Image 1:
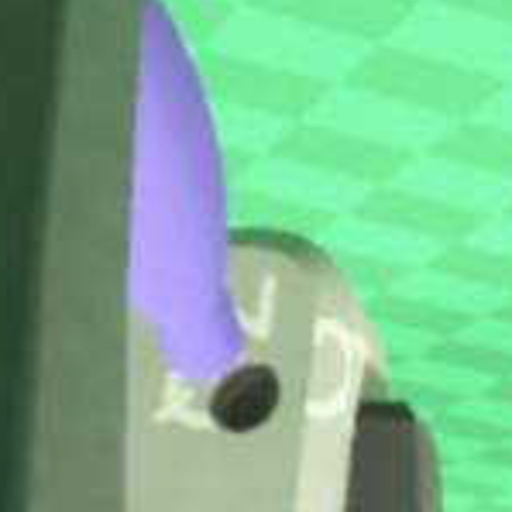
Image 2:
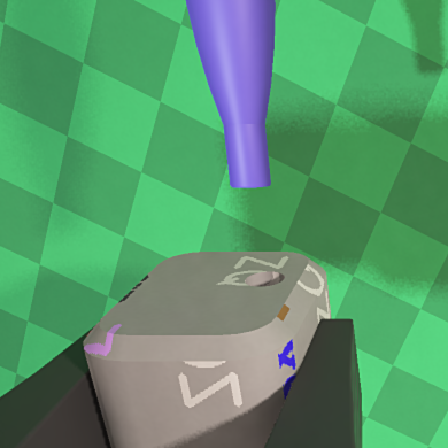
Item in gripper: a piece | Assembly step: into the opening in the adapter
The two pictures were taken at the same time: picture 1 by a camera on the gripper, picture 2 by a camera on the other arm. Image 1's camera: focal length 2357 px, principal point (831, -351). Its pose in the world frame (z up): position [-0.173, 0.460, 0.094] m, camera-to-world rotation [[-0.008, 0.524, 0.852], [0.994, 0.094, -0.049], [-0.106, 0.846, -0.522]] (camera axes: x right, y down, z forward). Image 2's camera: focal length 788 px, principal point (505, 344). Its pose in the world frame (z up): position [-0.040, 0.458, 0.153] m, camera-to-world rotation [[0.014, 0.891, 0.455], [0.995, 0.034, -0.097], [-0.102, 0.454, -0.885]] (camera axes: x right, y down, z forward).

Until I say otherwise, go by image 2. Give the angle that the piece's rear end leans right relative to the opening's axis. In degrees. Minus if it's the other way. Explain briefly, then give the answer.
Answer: Tip at (250, 186)
10 mm back along its center line: (242, 106)
If it were straight, that would be at (239, 107)
The difference has a component of 3.6 px right
At about 8.27 px/mm, that's 3.6 / 8.27 = 0.4 mm
Its rear end leans asin(0.4 / 10) = 2° that way, so its tip points left
Answer: 2

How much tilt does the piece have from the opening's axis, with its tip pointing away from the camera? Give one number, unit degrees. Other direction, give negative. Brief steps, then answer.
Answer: If it were straight, the piece would be seen about 75° from end-on
It's seen about 85° from end-on
Its rear end leans 85 - 75 = 10° away from the camera, so its tip points toward the camera
Answer: -10
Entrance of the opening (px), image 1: (242, 394)
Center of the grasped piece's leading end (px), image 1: (206, 345)
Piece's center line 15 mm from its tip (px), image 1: (160, 238)
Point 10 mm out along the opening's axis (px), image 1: (215, 358)
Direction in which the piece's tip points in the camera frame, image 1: [-0.01, 0.67, 0.74]
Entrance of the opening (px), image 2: (264, 279)
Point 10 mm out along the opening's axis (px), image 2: (254, 209)
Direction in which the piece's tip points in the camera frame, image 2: [0.02, 0.96, 0.29]
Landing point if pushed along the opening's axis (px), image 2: (265, 278)
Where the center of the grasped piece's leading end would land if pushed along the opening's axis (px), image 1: (243, 393)
